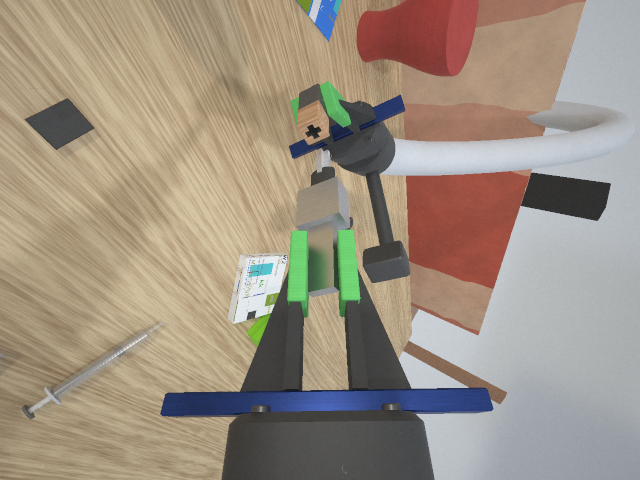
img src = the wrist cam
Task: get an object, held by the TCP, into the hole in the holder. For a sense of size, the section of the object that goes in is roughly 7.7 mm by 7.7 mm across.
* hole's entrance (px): [313, 131]
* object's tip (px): [322, 153]
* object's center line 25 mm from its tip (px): [322, 187]
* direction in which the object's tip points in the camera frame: [0.00, -0.83, 0.56]
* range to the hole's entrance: 16.7 cm
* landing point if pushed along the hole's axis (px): [322, 139]
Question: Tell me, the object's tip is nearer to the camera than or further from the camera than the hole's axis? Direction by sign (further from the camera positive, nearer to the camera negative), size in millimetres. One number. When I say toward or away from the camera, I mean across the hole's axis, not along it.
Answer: 5.1
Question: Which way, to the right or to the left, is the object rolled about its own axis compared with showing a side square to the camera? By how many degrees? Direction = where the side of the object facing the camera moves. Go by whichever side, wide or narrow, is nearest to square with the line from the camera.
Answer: left, 28 deg
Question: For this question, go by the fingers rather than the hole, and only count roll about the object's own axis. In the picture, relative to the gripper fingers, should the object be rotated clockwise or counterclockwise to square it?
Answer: It should be rotated clockwise.
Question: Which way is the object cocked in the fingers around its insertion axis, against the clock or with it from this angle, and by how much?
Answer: Against the clock, 27°
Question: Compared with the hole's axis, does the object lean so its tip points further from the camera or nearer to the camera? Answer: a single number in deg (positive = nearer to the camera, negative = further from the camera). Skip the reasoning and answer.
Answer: 0
